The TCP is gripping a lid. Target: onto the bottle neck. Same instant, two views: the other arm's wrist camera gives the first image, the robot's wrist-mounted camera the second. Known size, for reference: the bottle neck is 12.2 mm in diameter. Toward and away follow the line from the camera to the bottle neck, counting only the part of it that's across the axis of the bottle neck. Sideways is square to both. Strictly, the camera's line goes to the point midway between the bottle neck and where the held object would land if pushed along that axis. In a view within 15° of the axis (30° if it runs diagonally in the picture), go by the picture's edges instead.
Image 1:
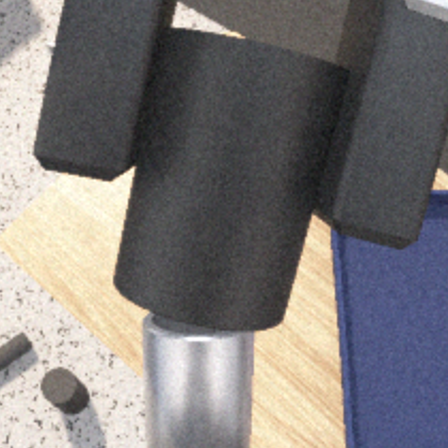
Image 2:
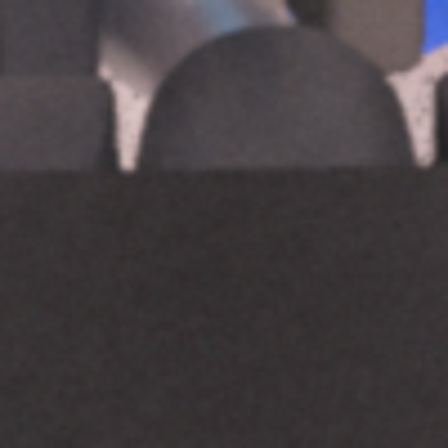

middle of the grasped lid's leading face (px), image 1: x=198, y=298
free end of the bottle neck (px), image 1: x=198, y=318
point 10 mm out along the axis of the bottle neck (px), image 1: x=198, y=226
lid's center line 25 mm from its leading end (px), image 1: x=253, y=66
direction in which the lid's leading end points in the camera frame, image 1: [-0.22, 0.88, 0.42]
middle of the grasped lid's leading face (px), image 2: x=275, y=152
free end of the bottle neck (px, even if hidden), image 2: x=268, y=140
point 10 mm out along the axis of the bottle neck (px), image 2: x=303, y=196
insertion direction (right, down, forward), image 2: [-0.23, -0.24, 0.94]
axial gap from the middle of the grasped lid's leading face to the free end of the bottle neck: 2.2 mm
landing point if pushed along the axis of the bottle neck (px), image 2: x=268, y=140
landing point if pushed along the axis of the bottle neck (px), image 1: x=198, y=318

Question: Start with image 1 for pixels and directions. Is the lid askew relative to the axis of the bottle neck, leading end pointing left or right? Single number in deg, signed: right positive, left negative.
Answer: -12

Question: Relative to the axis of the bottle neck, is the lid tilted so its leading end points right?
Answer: no

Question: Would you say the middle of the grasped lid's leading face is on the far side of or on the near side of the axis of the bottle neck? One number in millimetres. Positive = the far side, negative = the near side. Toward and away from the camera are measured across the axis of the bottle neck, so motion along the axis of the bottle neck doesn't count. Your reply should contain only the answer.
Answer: 0.0
